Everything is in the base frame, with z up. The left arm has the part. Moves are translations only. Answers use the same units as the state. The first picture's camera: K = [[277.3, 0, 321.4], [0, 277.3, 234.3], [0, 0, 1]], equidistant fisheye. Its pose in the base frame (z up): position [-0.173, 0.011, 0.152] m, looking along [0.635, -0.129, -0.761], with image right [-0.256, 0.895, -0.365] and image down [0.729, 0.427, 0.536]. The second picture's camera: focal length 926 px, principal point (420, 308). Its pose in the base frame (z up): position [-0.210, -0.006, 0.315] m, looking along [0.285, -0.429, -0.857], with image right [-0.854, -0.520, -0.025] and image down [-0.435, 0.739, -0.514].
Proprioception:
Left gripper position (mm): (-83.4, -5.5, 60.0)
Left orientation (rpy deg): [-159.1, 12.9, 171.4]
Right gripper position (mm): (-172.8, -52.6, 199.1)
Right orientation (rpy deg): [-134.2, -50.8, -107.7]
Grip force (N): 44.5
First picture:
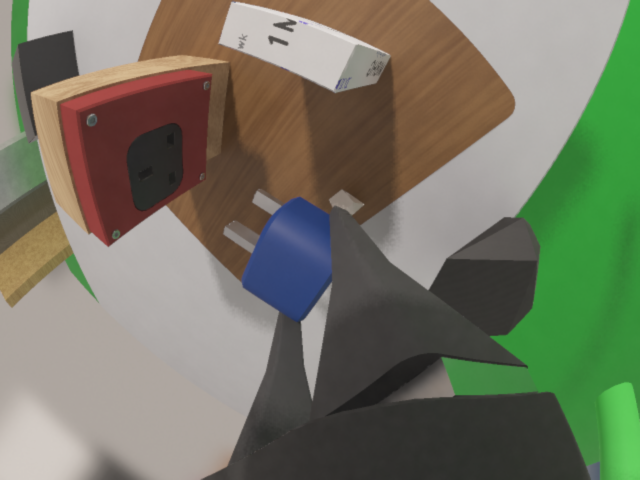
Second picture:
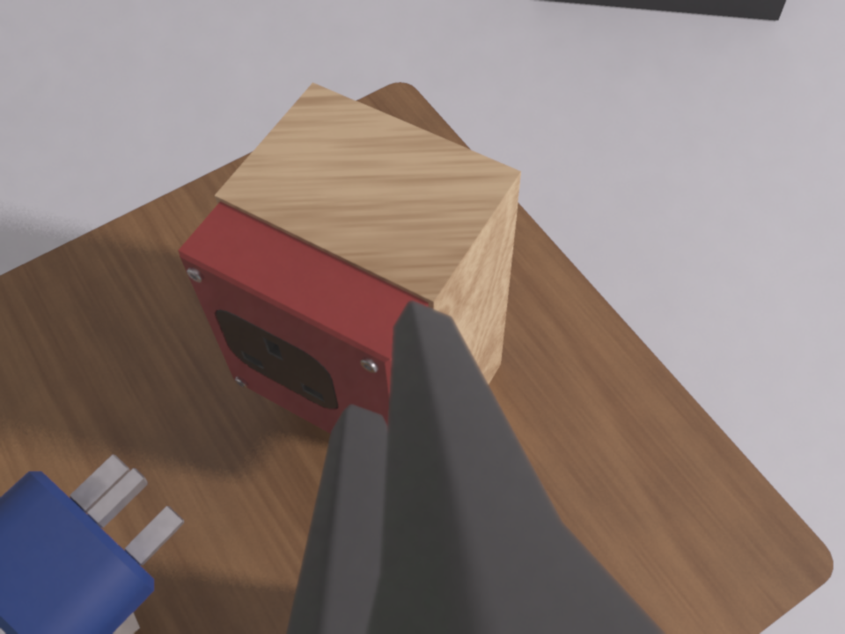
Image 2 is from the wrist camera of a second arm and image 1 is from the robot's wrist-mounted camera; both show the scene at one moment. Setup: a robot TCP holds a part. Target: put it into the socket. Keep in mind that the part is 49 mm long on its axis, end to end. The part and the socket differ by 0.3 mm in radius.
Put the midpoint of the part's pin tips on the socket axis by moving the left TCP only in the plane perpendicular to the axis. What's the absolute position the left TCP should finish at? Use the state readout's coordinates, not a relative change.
(-96.4, -5.7, 65.5)
